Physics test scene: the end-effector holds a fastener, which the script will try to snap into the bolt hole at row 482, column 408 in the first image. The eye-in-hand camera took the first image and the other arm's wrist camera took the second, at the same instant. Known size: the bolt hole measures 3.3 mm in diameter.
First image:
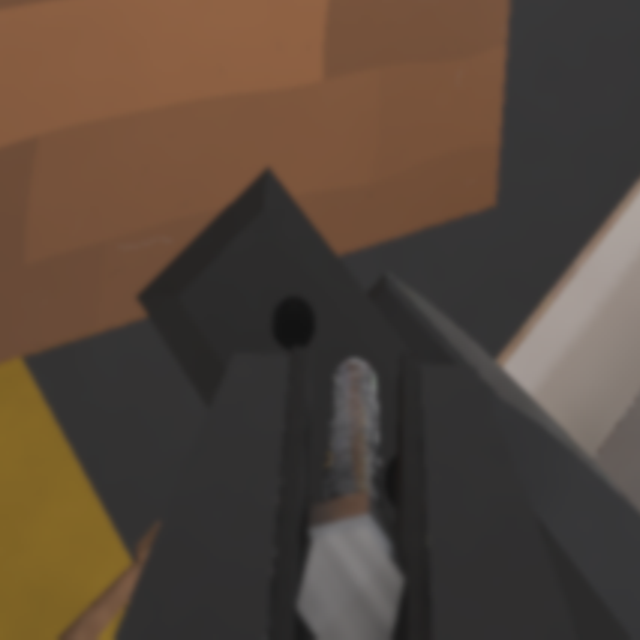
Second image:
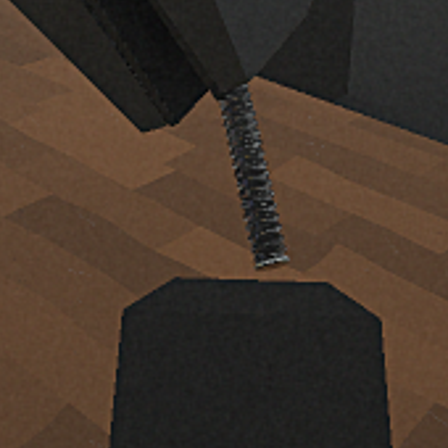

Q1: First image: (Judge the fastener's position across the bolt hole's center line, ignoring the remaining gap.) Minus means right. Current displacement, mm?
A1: 3.9 mm
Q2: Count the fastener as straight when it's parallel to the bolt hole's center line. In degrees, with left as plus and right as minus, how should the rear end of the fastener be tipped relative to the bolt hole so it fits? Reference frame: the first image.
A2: -3°
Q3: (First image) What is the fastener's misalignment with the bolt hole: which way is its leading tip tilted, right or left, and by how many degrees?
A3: Right, 3 degrees
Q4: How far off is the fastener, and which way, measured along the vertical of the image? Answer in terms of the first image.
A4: 5.0 mm toward the top
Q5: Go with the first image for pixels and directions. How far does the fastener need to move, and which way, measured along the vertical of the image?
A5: 5.0 mm toward the bottom
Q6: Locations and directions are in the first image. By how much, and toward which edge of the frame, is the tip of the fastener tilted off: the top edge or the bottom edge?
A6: 17° toward the top edge
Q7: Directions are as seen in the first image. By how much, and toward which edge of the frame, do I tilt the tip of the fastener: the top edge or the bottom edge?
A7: 17° toward the bottom edge
